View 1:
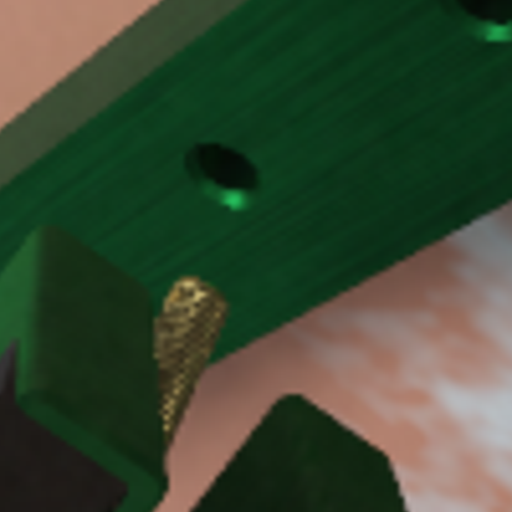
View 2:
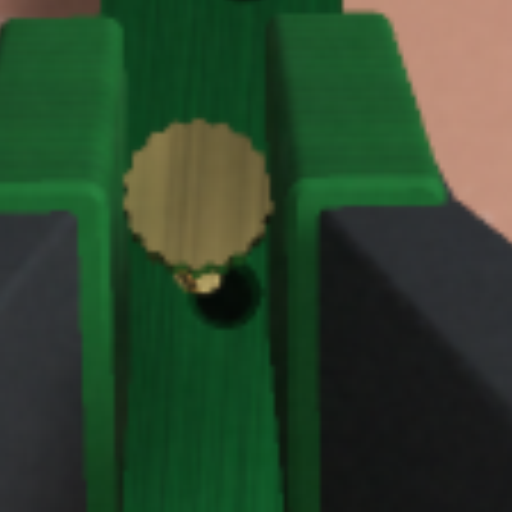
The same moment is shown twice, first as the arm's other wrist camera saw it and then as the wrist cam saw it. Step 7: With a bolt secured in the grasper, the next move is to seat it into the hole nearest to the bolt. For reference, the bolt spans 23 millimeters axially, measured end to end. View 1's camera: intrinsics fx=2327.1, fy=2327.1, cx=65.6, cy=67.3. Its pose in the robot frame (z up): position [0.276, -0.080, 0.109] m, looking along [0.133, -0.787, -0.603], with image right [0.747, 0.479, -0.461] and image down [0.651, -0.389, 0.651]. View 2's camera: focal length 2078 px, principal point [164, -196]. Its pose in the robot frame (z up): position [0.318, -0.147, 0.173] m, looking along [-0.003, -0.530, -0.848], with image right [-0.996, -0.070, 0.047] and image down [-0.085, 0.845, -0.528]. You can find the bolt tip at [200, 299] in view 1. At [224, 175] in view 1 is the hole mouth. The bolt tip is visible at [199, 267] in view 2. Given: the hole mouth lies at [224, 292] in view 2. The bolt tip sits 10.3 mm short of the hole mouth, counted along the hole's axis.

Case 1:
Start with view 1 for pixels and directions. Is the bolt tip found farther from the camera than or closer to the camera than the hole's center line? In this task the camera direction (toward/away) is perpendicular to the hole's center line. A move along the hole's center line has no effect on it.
Closer
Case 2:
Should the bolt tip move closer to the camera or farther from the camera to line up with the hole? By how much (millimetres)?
Farther, 1.1 mm
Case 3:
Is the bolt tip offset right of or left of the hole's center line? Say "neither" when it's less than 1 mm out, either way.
Right
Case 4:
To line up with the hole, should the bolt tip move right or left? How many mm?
Left, 2.9 mm
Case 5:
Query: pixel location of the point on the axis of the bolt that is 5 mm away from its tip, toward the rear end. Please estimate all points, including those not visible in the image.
[175, 355]
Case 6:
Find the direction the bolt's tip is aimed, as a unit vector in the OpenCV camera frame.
[0.35, -0.63, 0.70]
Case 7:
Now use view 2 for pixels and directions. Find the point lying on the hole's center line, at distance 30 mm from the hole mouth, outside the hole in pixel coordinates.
[256, 142]
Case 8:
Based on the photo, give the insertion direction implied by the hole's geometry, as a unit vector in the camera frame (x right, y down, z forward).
[-0.05, 0.53, 0.85]
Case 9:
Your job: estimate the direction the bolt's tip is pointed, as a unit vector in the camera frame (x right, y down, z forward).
[0.02, 0.41, 0.91]
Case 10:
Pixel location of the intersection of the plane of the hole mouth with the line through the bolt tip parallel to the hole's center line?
[191, 312]
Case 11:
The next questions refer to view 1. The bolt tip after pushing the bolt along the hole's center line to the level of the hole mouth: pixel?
[266, 189]
